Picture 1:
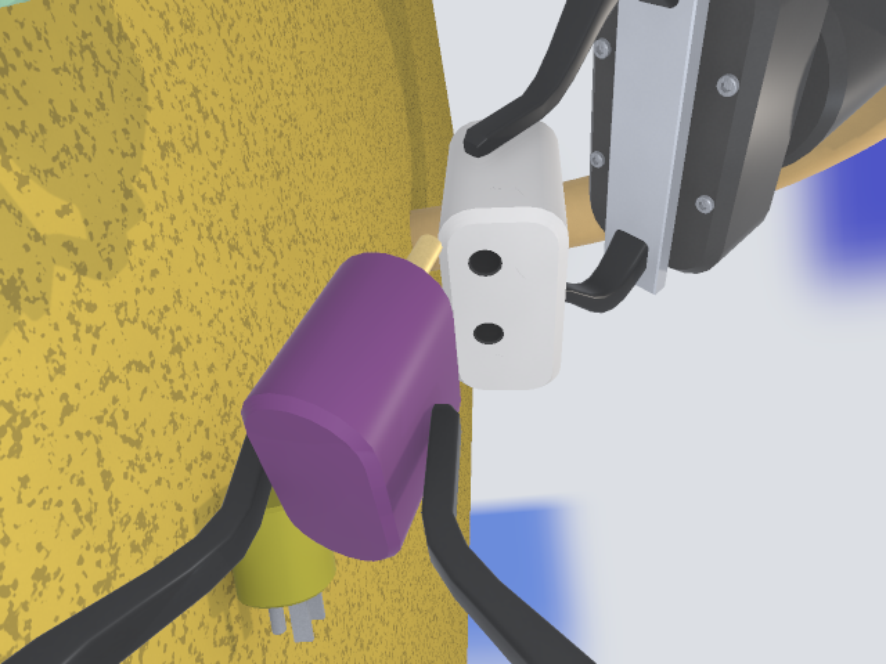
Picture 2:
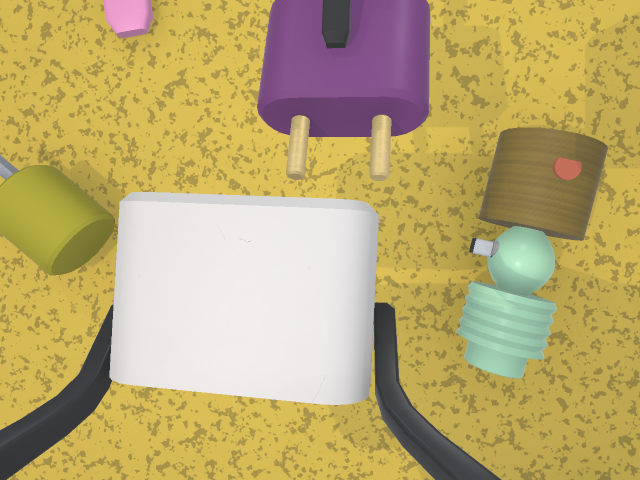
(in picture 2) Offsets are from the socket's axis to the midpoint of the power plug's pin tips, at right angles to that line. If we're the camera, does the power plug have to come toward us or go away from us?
toward us

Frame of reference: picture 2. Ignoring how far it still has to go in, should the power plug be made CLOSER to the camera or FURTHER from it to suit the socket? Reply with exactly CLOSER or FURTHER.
CLOSER

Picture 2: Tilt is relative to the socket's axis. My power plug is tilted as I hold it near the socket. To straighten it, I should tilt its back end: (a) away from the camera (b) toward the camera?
b

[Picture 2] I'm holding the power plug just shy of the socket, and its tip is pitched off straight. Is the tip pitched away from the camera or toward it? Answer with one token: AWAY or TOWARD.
TOWARD

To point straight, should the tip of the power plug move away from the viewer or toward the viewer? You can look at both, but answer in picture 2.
away

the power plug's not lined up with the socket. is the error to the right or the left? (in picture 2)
to the right

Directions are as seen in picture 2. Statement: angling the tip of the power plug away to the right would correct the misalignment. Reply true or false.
true

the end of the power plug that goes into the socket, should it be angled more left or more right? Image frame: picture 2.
right

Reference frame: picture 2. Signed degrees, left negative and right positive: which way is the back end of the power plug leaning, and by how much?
+2°
